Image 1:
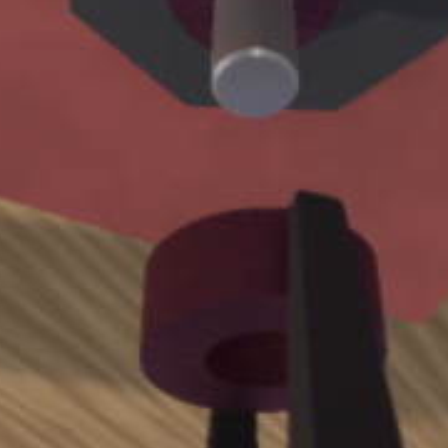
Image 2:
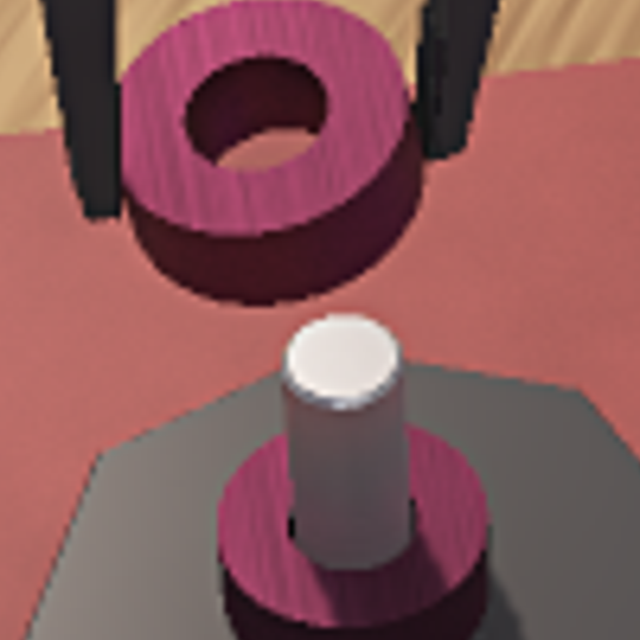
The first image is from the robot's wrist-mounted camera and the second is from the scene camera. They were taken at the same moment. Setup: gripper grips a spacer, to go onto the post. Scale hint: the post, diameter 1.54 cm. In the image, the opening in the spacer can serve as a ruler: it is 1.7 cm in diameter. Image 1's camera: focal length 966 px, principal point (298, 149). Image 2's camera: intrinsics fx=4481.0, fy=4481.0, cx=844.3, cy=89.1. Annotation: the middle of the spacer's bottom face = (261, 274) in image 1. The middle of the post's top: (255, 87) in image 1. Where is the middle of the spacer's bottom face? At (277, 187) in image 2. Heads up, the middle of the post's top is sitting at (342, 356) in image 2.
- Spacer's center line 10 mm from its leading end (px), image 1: (263, 333)
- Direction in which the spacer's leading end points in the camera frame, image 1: [-0.05, -0.77, 0.64]
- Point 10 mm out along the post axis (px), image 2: (338, 302)
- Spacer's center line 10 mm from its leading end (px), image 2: (262, 134)
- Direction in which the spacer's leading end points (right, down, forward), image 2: [0.07, 0.62, 0.78]
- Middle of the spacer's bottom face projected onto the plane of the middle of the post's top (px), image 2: (293, 387)
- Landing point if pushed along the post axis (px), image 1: (259, 121)
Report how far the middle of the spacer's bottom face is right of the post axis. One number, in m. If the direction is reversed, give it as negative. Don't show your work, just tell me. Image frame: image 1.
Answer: 0.0007
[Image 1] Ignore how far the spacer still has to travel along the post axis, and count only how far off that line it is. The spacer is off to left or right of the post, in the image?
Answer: Right
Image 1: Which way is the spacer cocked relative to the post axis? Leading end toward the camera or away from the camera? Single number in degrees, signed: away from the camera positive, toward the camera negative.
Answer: -9
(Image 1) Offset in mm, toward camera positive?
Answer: -7.7 mm
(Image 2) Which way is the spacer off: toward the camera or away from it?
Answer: Toward the camera, 4.5 mm.
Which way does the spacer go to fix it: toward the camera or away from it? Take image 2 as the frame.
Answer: Away from the camera, 4.5 mm.
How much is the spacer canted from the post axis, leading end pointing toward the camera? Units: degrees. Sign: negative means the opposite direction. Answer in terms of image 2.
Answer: -5
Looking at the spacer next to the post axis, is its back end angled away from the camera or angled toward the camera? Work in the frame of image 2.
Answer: Toward
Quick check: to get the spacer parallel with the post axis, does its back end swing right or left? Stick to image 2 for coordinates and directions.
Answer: Right
